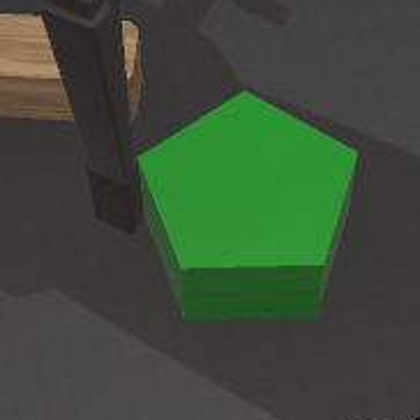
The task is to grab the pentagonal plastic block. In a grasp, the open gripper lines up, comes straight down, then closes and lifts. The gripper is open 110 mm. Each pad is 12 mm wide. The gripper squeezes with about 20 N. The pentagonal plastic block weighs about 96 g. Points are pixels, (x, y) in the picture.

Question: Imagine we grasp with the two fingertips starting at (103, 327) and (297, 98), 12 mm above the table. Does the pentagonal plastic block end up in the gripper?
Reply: Yes.
